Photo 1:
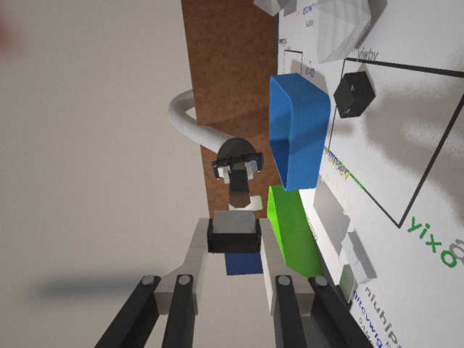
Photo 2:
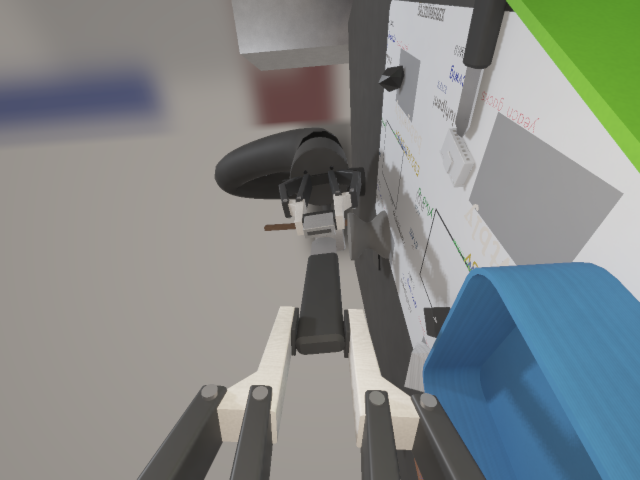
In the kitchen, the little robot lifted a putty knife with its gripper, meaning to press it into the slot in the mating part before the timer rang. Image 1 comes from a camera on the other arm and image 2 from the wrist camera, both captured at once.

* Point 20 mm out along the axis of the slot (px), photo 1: (234, 201)
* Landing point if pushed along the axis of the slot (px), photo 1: (240, 219)
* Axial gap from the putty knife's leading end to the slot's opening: 15 mm
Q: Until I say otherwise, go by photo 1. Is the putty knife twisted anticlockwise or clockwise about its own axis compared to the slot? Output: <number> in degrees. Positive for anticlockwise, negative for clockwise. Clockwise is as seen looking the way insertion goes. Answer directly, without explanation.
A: -1
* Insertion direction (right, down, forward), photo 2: [0.00, -0.53, 0.85]
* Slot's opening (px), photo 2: (319, 232)
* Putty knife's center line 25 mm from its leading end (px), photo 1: (239, 196)
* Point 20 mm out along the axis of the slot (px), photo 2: (319, 244)
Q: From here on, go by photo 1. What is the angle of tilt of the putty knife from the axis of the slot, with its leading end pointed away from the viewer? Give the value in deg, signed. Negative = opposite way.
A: -10
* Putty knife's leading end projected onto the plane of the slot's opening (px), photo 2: (323, 228)
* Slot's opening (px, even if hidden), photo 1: (234, 215)
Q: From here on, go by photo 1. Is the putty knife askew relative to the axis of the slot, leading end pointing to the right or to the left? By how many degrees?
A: 0 deg
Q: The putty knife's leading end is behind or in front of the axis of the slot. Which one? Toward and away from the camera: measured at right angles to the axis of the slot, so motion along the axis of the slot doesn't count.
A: Behind
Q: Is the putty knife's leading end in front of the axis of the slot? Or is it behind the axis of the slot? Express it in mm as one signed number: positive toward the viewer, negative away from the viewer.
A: -3
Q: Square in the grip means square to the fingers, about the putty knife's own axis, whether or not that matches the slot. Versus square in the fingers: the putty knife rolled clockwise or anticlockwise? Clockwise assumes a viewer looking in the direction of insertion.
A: Anticlockwise
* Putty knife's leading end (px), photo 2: (324, 237)
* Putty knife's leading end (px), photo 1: (239, 207)
